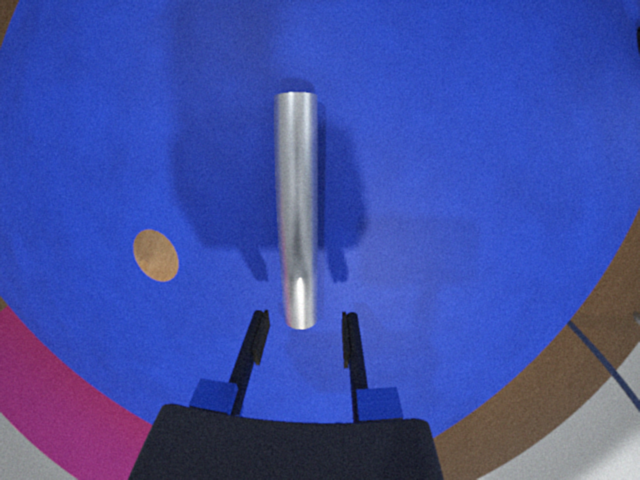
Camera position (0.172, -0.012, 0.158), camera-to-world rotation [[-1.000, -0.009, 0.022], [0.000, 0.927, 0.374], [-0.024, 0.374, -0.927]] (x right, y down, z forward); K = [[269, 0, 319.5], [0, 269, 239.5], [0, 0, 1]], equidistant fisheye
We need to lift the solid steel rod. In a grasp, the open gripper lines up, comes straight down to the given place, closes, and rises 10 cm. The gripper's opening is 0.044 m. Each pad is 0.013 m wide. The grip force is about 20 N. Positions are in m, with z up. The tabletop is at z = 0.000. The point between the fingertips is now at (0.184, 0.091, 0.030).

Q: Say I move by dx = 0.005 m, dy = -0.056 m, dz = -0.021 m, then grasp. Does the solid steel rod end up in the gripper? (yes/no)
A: yes

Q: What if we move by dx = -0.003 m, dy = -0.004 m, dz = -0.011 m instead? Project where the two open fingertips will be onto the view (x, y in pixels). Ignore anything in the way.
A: (277, 302) and (346, 303)

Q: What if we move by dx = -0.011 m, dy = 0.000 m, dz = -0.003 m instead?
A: (287, 315) and (358, 315)

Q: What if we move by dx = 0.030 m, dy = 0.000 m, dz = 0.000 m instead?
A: (224, 314) and (292, 318)

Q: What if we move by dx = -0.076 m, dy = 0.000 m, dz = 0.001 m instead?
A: (394, 319) and (457, 315)

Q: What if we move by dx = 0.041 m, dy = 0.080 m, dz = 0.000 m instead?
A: (232, 388) and (285, 393)
